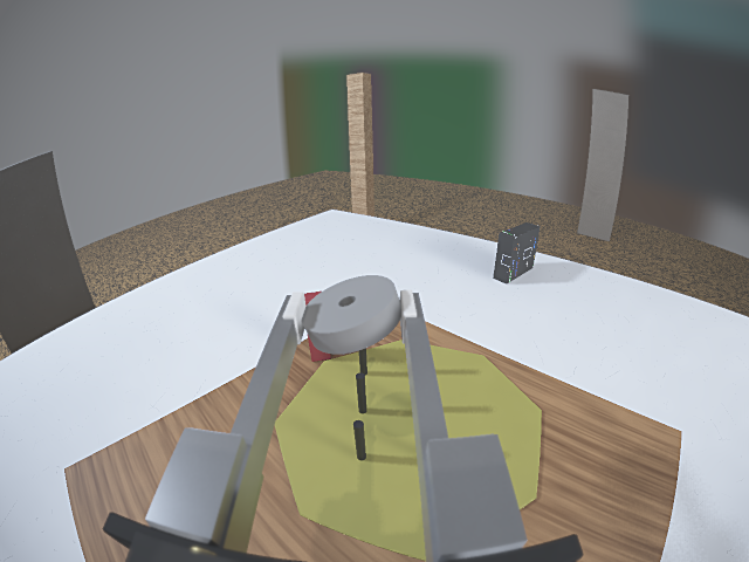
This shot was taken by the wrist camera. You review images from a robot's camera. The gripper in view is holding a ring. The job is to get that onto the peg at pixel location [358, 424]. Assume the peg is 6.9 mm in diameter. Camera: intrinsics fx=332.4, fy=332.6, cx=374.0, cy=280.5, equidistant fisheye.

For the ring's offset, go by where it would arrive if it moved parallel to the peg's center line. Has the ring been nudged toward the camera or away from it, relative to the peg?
Toward it
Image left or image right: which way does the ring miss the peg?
Image right
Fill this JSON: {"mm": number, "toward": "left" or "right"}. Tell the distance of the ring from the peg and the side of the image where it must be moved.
{"mm": 2.8, "toward": "left"}
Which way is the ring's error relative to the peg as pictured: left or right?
Right
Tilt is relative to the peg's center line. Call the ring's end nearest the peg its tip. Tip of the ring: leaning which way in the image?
Right
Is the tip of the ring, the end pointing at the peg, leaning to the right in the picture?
Yes
